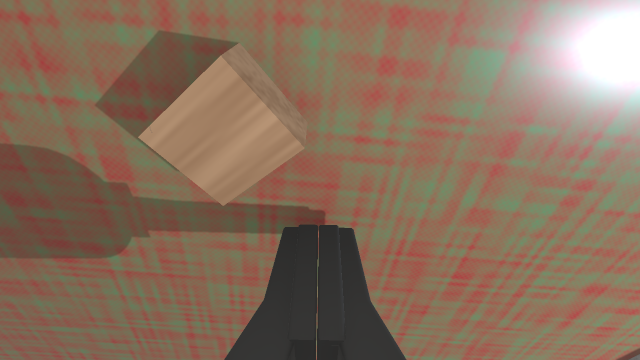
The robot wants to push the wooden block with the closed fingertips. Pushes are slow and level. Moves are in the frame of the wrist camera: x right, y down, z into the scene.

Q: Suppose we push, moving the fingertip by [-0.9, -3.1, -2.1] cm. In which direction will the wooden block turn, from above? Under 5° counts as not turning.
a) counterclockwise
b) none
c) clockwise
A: a

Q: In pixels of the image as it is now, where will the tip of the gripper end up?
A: [283, 133]
